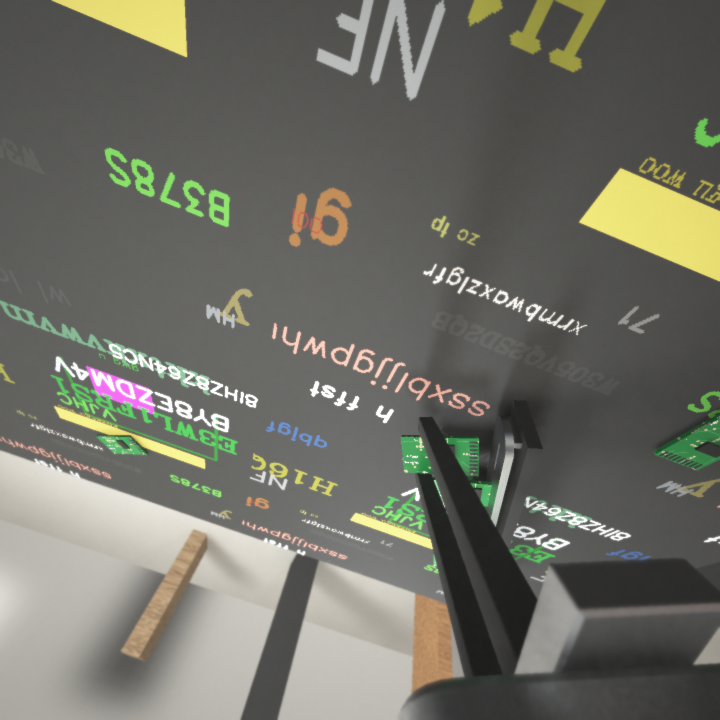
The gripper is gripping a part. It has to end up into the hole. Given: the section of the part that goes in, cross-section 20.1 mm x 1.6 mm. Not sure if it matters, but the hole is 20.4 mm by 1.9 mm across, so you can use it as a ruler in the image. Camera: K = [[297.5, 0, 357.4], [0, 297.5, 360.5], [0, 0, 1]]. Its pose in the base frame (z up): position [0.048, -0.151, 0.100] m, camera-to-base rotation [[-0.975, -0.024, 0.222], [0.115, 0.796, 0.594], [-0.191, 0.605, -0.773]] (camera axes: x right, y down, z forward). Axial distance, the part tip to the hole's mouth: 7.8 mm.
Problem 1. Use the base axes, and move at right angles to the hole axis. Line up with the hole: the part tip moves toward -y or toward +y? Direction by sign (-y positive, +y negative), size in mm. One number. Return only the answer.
-3
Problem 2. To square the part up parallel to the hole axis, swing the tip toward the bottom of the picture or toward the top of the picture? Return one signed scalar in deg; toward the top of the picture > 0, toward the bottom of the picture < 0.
-2
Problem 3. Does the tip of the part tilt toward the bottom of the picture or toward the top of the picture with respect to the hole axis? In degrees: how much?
2 degrees up
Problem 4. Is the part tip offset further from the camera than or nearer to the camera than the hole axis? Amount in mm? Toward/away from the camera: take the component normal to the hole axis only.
3 mm nearer
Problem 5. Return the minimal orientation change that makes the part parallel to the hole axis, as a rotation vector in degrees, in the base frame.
[0, 1, -2]
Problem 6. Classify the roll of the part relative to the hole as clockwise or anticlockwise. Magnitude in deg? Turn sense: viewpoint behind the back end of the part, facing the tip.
16 degrees anticlockwise
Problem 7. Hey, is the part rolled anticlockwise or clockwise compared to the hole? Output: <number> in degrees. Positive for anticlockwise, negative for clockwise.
16
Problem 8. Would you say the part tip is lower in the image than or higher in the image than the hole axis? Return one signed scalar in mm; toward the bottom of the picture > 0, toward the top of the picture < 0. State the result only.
0
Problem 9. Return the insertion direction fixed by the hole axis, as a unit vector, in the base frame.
[-1.00, -0.04, 0.00]
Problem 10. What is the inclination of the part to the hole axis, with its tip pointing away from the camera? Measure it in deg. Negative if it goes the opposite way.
-1
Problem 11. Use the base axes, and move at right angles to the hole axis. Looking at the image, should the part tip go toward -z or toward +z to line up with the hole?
-z
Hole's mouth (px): (496, 458)
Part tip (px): (478, 456)
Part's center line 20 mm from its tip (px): (431, 455)
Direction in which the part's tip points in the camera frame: [0.97, -0.04, -0.25]
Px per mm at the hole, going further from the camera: 0.5
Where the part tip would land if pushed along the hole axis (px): (497, 458)
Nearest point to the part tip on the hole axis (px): (477, 457)
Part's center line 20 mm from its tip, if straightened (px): (431, 453)
